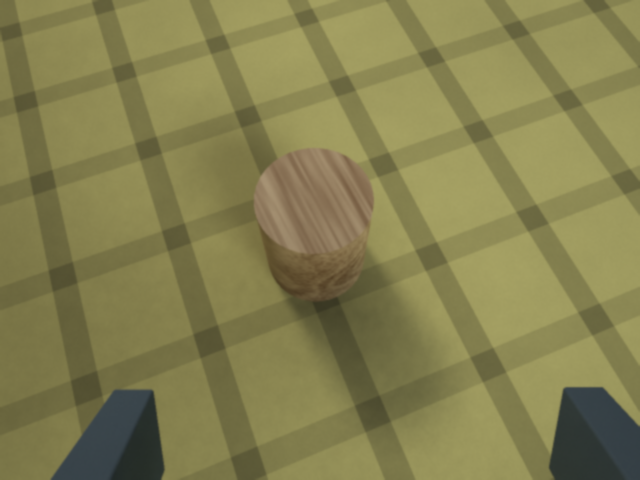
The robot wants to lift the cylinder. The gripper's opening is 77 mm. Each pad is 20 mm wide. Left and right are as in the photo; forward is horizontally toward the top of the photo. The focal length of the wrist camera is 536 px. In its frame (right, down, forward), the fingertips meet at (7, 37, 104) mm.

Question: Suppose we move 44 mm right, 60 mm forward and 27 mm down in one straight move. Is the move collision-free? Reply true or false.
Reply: false

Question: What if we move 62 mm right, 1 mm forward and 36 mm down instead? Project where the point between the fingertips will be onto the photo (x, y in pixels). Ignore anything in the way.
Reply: (593, 440)

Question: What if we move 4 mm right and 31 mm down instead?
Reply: (366, 441)

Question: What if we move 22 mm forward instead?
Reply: (354, 320)
